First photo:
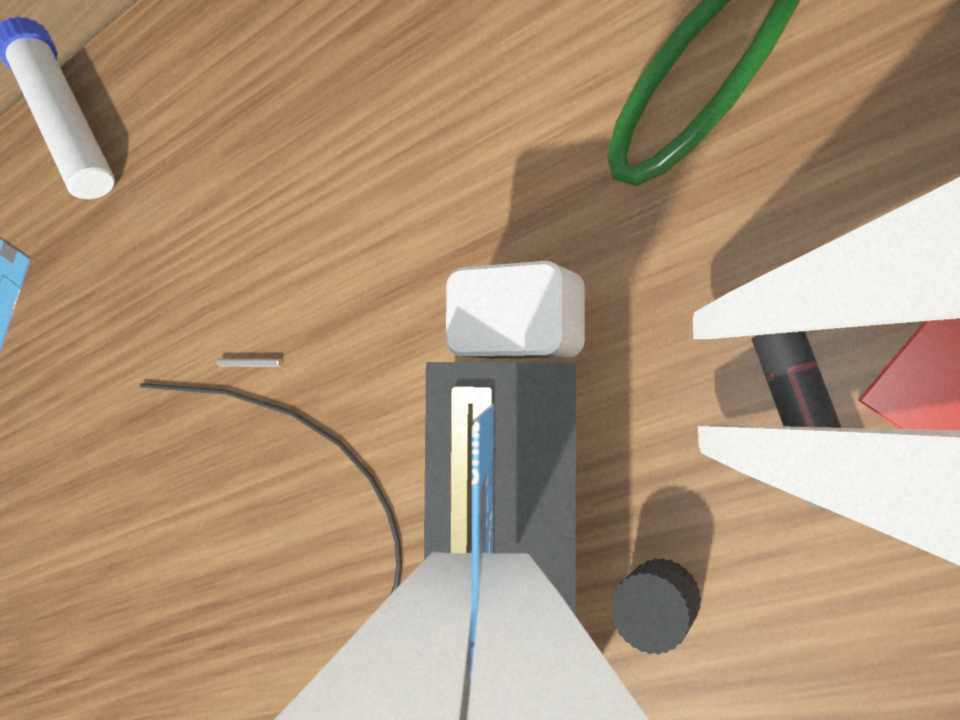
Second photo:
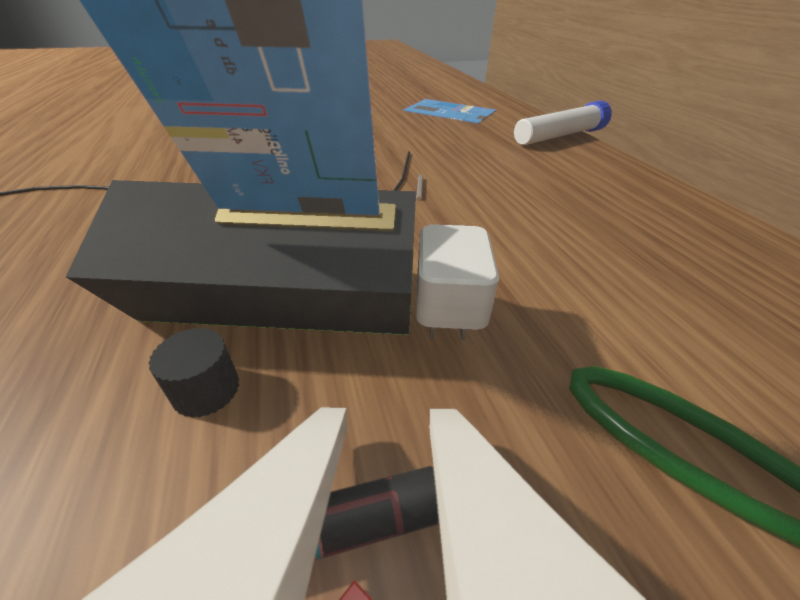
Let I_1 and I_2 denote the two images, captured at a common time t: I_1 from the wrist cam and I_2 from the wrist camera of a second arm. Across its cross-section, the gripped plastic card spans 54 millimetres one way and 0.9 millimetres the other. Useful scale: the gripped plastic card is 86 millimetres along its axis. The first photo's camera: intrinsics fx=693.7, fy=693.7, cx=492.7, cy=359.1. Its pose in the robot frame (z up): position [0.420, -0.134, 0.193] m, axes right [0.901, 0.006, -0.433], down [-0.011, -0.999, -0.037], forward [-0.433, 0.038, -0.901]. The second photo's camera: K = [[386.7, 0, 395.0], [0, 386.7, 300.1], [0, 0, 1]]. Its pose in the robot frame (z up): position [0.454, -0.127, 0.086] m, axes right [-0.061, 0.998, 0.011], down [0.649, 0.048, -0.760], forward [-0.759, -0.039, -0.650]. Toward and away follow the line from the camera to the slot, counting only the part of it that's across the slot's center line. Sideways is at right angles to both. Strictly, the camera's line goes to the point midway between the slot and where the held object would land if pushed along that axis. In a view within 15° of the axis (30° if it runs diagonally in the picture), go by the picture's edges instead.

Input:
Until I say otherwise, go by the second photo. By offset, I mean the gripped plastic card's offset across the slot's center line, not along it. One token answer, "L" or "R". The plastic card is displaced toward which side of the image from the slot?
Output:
L

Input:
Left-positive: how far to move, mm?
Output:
-2 mm

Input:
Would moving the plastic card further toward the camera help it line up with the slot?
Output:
No
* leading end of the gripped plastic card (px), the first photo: [491, 505]
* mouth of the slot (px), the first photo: [470, 502]
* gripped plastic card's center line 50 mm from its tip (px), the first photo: [484, 549]
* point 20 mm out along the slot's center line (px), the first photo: [466, 515]
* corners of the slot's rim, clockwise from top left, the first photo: [467, 403], [475, 403], [474, 602], [465, 602]
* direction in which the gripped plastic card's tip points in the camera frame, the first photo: [0.03, 0.04, 1.00]
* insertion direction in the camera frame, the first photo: [0.02, 0.04, 1.00]
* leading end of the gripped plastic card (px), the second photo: [298, 211]
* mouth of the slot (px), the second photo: [305, 212]
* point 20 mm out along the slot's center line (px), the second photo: [291, 172]
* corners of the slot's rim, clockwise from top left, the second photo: [230, 207], [382, 213], [382, 218], [229, 212]
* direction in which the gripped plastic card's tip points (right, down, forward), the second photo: [0.02, 0.43, 0.90]
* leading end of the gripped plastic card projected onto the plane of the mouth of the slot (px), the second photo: [304, 226]
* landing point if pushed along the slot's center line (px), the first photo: [492, 500]
